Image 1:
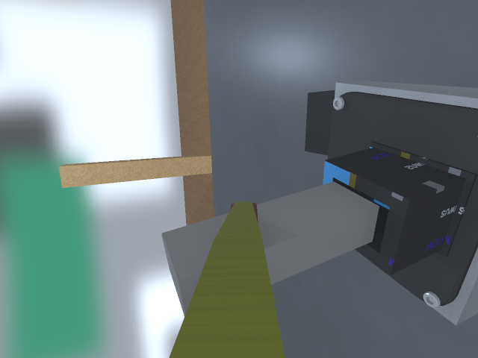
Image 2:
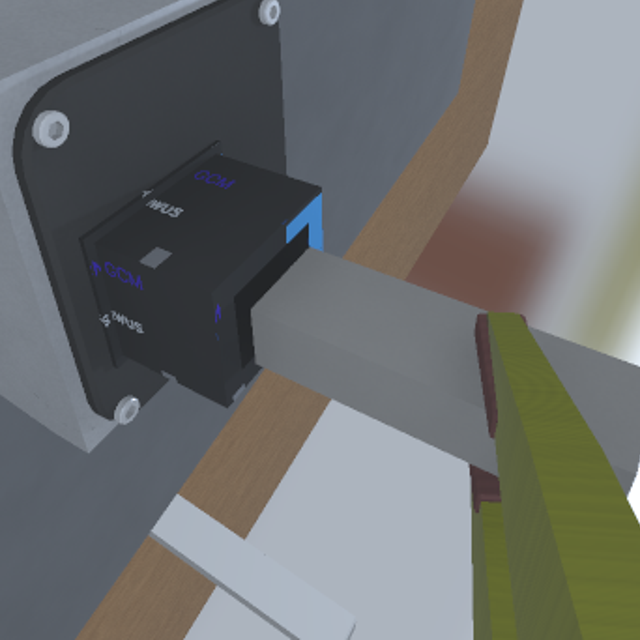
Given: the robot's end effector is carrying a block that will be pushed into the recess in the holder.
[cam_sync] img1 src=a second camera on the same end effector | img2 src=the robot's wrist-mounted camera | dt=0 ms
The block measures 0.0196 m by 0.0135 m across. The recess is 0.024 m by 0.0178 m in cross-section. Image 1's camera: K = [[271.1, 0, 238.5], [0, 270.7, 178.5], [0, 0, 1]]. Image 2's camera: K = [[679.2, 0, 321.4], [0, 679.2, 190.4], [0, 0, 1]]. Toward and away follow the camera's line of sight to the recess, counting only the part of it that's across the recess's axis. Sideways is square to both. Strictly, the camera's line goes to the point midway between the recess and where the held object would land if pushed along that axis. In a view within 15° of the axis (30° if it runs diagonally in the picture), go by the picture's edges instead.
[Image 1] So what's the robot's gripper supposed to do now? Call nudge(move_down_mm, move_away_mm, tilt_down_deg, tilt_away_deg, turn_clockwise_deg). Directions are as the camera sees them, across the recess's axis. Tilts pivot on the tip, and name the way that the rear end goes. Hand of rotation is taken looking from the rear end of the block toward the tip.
nudge(1.3, 1.2, 0, 0, 0)
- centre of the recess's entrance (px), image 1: (354, 212)
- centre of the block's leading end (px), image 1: (352, 209)
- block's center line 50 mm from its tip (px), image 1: (217, 258)
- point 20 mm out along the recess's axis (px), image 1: (308, 229)
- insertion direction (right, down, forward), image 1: [0.91, -0.23, 0.35]
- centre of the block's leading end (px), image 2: (282, 303)
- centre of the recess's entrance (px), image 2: (276, 294)
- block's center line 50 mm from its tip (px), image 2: (551, 414)
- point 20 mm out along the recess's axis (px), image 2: (372, 333)
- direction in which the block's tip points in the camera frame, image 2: [-0.86, -0.28, 0.42]
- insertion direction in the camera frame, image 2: [-0.86, -0.27, 0.42]
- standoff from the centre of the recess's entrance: 1.3 mm
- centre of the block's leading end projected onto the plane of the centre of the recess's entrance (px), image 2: (276, 300)
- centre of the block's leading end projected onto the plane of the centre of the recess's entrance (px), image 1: (355, 208)
